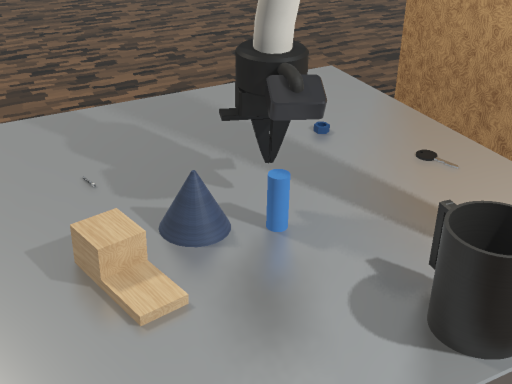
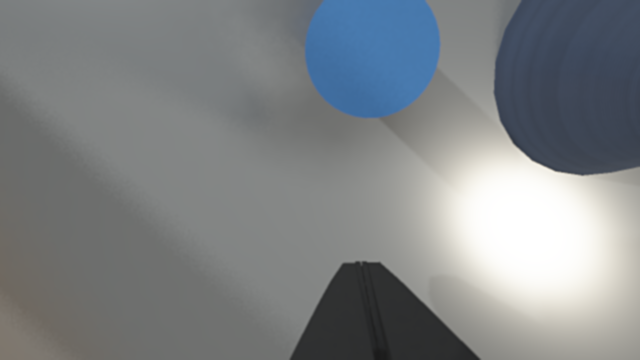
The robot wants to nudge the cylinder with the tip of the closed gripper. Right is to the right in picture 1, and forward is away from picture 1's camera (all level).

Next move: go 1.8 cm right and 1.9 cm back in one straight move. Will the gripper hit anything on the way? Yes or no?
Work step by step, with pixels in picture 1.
Path of the gripper's tip: (268, 161) to (285, 170)
Height above the table: 5.0 cm to 5.0 cm
Nothing is in the way.
Answer: No
